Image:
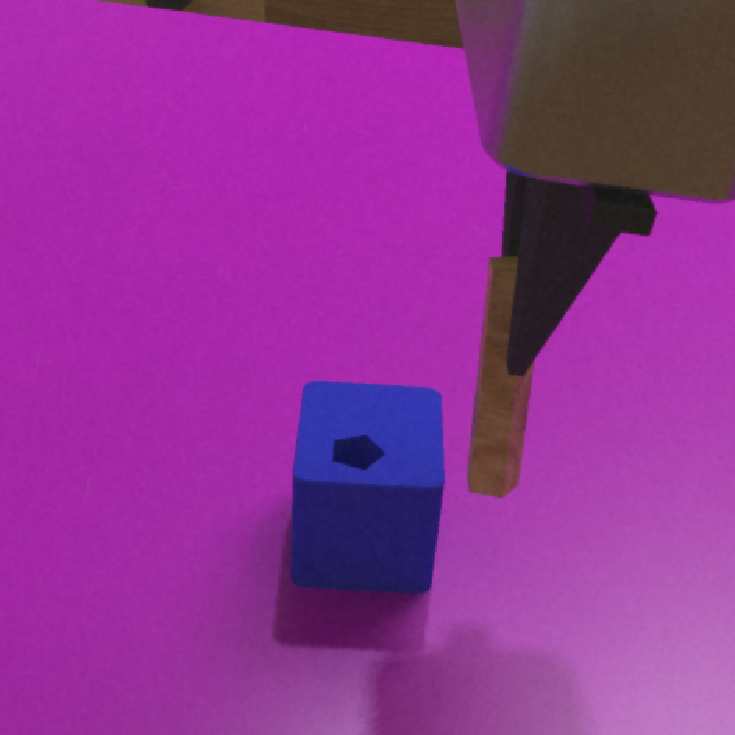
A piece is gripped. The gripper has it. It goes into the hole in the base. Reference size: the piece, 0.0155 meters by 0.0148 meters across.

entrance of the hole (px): (356, 451)
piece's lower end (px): (490, 484)
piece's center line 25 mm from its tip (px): (499, 407)
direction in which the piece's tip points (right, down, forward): [-0.06, 0.90, 0.44]
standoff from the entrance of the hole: 3 mm
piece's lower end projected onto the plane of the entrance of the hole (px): (489, 491)
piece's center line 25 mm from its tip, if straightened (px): (501, 416)
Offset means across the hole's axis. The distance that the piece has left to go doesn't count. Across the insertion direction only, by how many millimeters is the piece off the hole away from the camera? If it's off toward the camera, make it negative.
-11 mm
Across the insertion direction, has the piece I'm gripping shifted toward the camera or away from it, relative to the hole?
It has shifted toward the camera.
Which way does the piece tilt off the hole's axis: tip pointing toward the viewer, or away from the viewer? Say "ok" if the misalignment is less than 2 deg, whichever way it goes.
toward
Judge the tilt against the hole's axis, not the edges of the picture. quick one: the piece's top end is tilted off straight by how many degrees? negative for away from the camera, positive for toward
-11°
